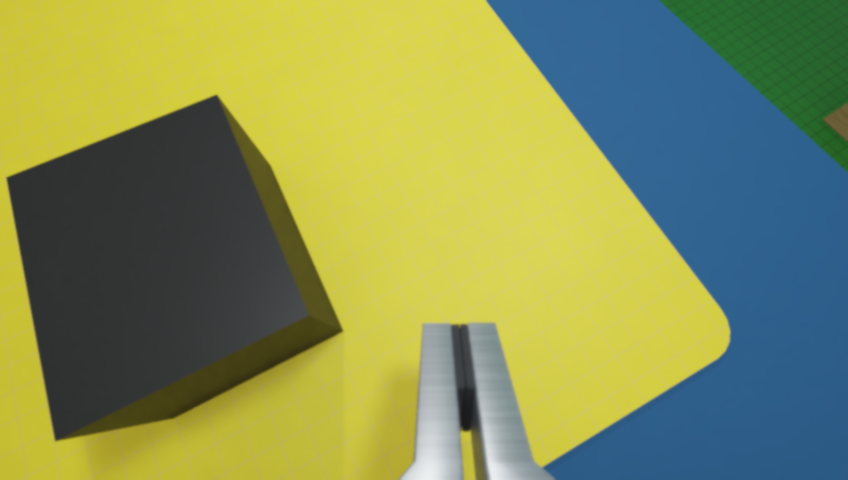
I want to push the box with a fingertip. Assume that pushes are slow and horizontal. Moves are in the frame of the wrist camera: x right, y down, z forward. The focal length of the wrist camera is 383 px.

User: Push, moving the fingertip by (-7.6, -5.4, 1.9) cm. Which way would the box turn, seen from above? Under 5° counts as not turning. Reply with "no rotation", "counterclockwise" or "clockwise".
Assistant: counterclockwise
